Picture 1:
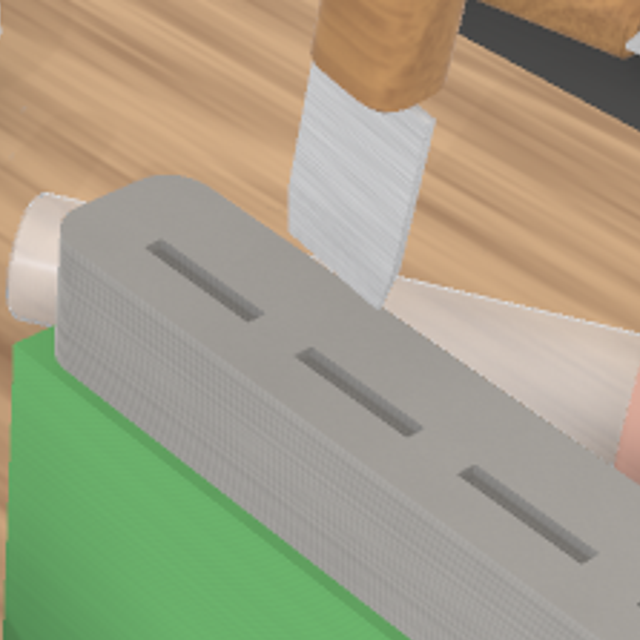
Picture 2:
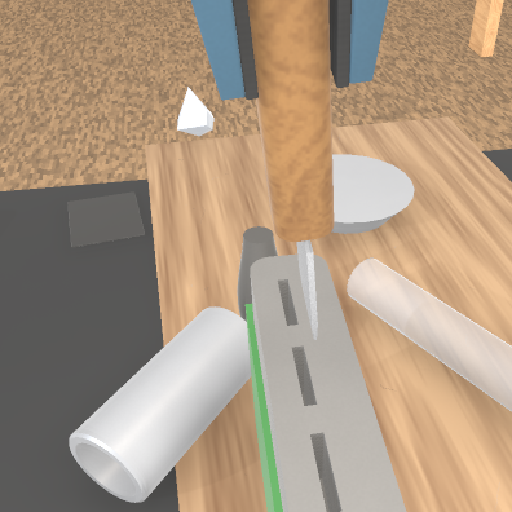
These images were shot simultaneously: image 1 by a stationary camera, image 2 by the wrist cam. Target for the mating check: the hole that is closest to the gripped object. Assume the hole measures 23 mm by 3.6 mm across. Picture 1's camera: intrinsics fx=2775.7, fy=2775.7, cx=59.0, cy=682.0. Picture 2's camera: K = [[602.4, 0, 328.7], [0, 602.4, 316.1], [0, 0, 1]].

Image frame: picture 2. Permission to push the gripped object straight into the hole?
No. Swing the gripped object's rear end 3° right and 9° away from the camera, pivoting on its lower end. Shift the gripped object 2 mm left and 11 mm towards the camera. Then guide it straight in.
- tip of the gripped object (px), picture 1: (334, 269)
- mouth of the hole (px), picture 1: (358, 391)
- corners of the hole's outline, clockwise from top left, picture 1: (293, 355), (311, 346), (425, 428), (406, 438)
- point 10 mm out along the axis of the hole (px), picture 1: (366, 333)
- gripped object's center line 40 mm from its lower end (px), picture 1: (382, 46)
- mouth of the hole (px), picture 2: (303, 374)
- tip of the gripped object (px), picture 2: (309, 314)
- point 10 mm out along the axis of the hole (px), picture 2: (303, 349)
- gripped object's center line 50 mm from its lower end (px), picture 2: (298, 171)
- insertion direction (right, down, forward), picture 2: [-0.03, 0.74, 0.67]
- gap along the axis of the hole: 13 mm
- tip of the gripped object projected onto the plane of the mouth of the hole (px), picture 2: (309, 347)
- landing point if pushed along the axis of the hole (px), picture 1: (324, 345)
